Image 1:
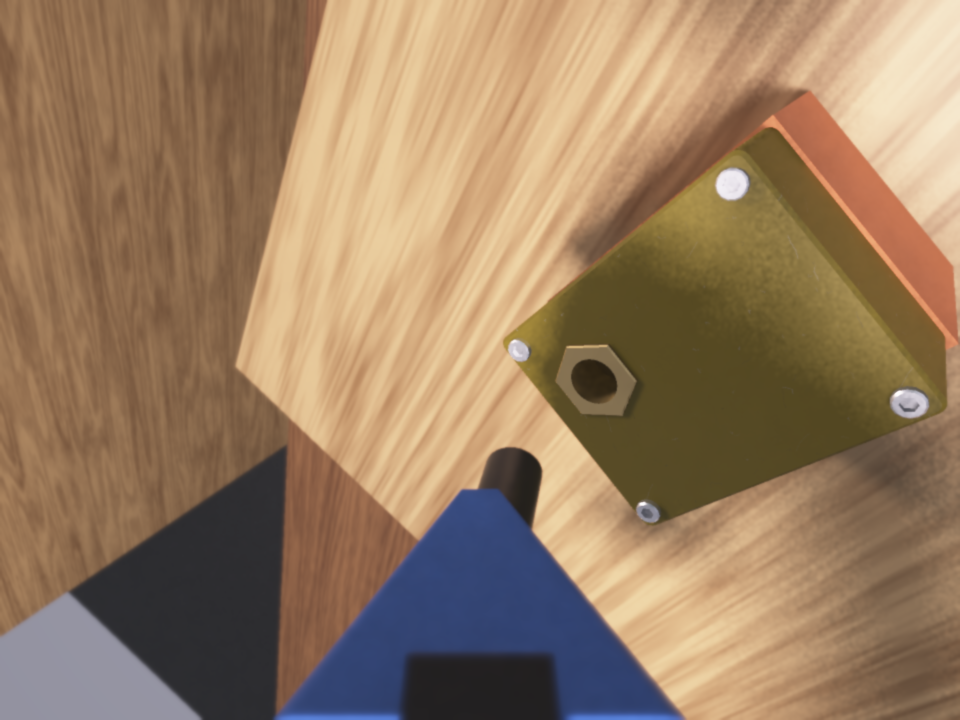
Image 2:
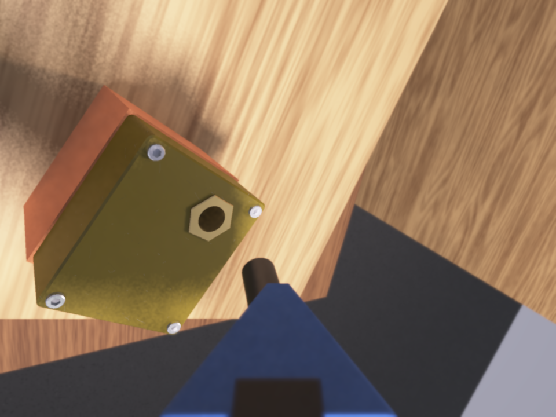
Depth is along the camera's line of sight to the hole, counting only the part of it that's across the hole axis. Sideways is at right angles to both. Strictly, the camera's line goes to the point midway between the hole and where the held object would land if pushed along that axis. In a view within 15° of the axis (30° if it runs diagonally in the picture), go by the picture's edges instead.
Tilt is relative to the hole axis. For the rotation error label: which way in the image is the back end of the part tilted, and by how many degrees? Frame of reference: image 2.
Left, 18°

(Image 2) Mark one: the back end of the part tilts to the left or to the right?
left
